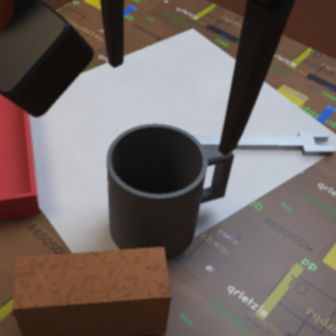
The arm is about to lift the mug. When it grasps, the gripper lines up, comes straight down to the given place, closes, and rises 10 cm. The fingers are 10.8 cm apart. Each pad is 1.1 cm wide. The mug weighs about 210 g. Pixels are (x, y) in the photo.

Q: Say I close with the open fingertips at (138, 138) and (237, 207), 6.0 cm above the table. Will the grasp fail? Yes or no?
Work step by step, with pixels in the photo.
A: Way in: clear.
The fingers overlap it by 2.8 cm from their tips.
Width at the pads: 6.0 cm
Once gripped, the pads press on it about 30° from head-on.
Weight: about 210 g
Center of mass: (160, 197), 2.2 cm horizontally from the middle of where it's gripped
The pads can hold that.
Answer: No
